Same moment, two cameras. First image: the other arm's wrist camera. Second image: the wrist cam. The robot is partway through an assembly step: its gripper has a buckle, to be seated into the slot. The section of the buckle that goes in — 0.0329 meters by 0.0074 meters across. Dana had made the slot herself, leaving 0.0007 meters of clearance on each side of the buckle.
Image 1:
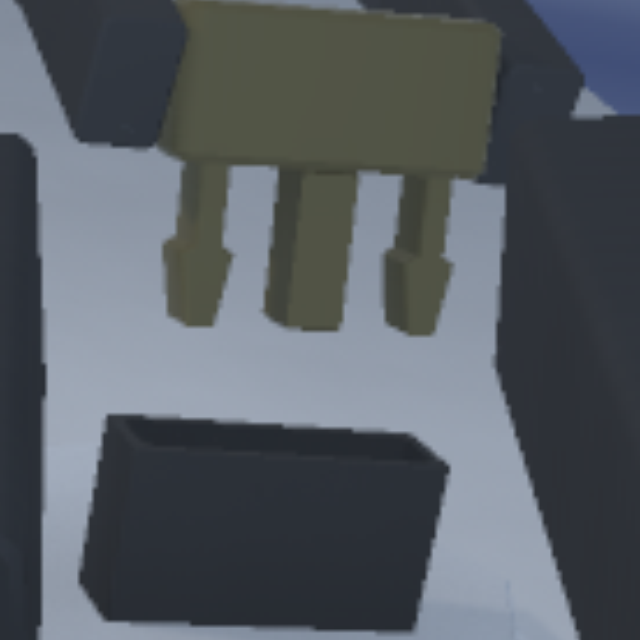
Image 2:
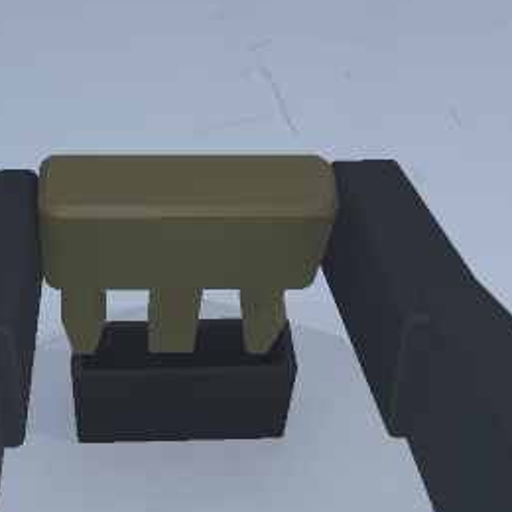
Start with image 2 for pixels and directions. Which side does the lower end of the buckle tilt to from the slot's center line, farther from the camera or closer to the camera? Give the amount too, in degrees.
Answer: farther, 6 degrees

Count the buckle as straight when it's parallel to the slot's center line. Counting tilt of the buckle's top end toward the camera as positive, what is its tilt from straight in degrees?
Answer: 6°

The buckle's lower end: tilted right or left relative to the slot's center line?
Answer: left

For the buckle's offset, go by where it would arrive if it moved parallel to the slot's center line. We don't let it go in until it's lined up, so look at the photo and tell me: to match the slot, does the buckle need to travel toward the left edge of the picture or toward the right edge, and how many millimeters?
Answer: Toward the right edge, 2.1 mm

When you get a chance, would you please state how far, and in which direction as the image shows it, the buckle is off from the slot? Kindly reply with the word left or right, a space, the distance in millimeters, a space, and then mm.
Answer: left 2.1 mm

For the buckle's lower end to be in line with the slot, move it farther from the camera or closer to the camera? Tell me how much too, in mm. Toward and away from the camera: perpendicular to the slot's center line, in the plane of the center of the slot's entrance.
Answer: farther, 6.7 mm

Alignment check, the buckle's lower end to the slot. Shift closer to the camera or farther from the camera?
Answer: farther
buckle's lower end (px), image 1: (301, 325)
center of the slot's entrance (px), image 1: (279, 440)
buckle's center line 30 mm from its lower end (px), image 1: (331, 56)
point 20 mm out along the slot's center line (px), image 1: (312, 267)
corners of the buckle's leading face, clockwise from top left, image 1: (165, 313), (408, 323), (435, 336), (186, 326)
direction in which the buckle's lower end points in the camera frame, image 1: [-0.09, 0.97, 0.21]
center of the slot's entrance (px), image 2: (182, 346)
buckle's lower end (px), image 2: (169, 333)
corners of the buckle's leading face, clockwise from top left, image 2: (73, 314), (262, 313), (268, 353), (73, 354)
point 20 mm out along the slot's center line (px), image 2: (186, 265)
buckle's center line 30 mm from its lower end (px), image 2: (185, 206)
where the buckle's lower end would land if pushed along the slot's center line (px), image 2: (168, 378)
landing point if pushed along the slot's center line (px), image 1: (282, 422)
